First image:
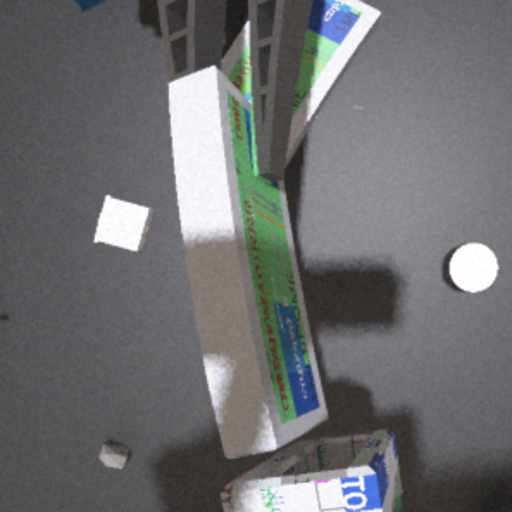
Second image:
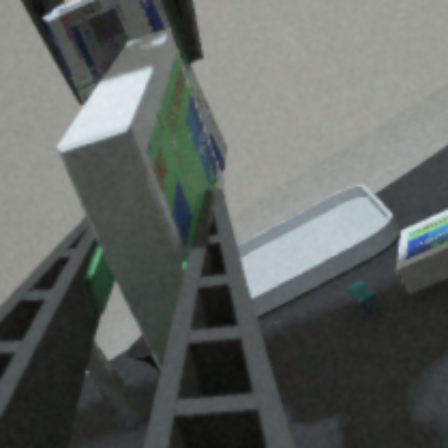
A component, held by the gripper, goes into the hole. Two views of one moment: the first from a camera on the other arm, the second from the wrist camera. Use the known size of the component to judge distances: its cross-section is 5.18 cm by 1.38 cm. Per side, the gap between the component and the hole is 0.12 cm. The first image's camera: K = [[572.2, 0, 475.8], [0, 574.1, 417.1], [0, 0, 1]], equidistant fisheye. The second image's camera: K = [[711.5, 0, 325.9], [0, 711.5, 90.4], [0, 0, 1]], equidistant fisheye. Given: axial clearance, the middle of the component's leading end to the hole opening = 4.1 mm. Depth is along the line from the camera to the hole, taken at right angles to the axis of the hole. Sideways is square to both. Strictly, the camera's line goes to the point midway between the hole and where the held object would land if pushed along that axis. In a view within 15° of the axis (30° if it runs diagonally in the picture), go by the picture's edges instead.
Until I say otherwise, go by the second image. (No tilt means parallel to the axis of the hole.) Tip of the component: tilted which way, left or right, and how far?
2° to the left
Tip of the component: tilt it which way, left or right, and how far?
2° to the right
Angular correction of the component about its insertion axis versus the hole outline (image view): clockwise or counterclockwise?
counterclockwise
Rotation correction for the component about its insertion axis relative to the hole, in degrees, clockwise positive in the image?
-5
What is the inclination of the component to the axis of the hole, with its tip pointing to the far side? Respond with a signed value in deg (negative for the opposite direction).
4
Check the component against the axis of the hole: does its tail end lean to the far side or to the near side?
near side
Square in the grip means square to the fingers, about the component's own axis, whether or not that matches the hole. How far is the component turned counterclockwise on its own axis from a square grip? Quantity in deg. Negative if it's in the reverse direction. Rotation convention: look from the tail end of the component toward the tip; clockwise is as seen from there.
10
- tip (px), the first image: (284, 437)
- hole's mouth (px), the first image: (328, 450)
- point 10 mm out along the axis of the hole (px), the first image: (323, 412)
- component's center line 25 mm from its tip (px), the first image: (265, 349)
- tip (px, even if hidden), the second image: (176, 112)
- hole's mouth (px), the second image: (126, 96)
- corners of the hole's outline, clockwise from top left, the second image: (68, 28), (113, 8), (184, 161), (139, 177)
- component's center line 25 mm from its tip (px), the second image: (171, 137)
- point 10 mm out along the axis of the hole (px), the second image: (120, 106)
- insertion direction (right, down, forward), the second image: [-0.08, -0.30, 0.95]
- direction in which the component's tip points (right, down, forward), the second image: [-0.14, -0.25, 0.96]
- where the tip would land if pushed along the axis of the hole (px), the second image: (178, 108)
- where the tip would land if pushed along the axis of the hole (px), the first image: (286, 451)
